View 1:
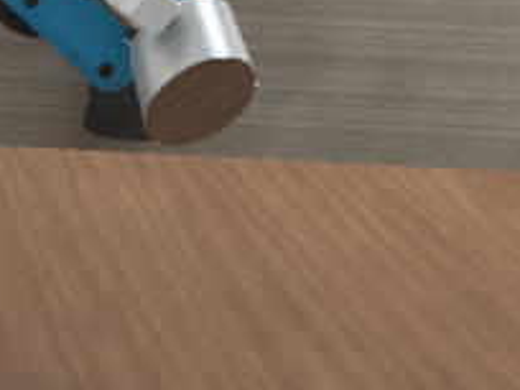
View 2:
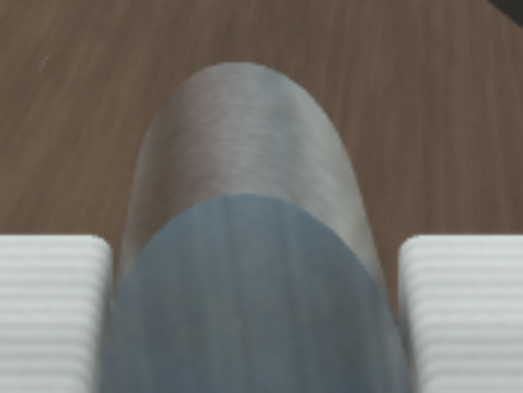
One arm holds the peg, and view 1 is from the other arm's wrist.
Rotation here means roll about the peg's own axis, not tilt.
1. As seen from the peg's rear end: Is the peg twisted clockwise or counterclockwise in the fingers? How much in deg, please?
counterclockwise, 8°
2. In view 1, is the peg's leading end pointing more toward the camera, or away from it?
toward
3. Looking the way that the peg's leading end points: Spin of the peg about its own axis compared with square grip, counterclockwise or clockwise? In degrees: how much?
counterclockwise, 8°
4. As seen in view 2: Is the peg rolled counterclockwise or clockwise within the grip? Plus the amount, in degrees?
counterclockwise, 8°
